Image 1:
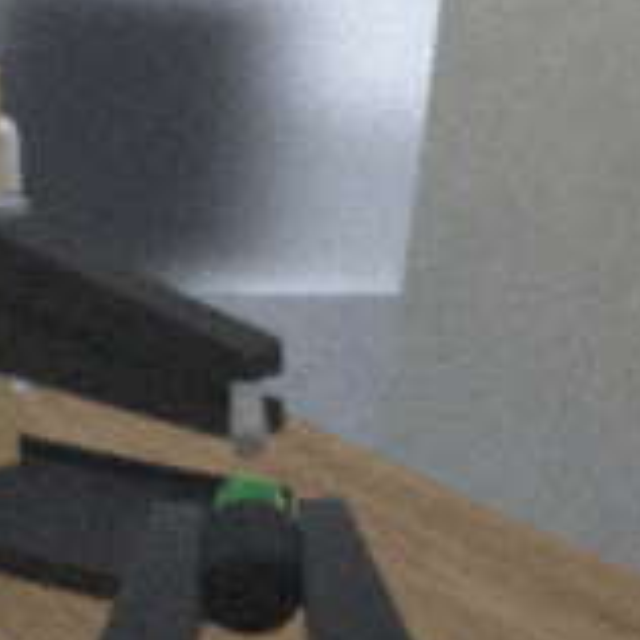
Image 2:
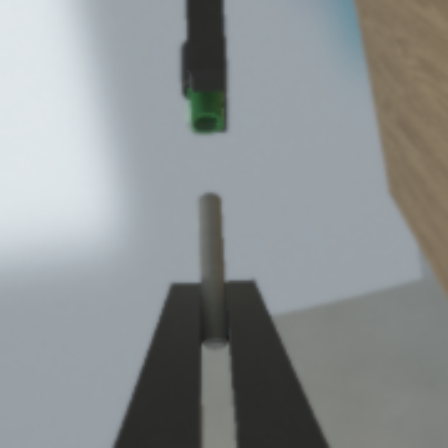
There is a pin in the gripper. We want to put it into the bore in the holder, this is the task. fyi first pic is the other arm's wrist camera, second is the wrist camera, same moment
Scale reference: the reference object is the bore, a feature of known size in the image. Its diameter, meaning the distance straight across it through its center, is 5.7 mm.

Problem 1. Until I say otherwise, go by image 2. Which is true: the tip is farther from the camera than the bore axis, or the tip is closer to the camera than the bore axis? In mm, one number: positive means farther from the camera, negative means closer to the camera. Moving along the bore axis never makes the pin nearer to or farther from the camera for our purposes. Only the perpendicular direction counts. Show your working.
Image 2: tip at (209, 197), bore at (206, 124)
Image 1: tip at (248, 445), bore at (249, 503)
Let g be the gap along the axis, d the offset away from image 2's camera, and s the offset to the right in image 2
s ≈ -0.1 mm
In image 2 it looks 15.7 mm out along the axis: 0.78 g + 0.63 d = 15.7
In image 1 it looks 0.0 mm across the axis (right is positive): 1.0 d = 0.0
Solving: g = 20.1 mm, d = 0.0 mm
=> 0.0
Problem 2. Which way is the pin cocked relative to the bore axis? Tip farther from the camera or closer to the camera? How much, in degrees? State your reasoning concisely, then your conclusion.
Tip at (209, 197)
30 mm back along its center line: (214, 325)
If it were straight, that would be at (214, 325)
The difference has a component of 0.0 px closer to the camera
At about 2.01 px/mm, that's 0.0 / 2.01 = 0.0 mm
Its rear end leans asin(0.0 / 30) = 0° that way
=> 0 degrees
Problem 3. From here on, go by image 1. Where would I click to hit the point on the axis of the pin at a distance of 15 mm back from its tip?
(247, 410)
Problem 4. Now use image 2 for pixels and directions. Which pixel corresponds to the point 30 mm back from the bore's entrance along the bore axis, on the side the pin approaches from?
(211, 236)
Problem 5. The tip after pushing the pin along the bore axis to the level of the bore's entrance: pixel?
(206, 124)
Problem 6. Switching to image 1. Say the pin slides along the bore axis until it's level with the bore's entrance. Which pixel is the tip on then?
(249, 503)
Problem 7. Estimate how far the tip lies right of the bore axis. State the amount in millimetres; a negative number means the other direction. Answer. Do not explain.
0.0
